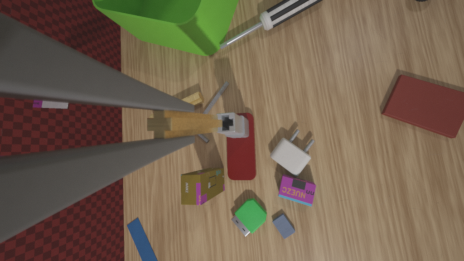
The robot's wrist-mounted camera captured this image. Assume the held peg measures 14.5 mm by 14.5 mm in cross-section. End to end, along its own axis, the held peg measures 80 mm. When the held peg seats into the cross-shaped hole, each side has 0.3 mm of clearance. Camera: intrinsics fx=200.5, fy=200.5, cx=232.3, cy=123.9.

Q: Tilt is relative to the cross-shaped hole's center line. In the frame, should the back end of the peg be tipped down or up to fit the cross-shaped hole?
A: up
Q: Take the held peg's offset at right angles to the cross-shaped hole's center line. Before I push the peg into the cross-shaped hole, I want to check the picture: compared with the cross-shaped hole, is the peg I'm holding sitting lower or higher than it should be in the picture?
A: lower
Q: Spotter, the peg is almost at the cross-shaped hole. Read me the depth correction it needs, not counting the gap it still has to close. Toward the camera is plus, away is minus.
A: +3.7 mm
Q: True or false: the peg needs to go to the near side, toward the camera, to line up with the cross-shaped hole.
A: True
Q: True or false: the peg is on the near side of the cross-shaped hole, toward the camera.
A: False
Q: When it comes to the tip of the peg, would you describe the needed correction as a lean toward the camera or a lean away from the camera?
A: Toward
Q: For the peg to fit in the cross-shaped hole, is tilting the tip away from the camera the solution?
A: No
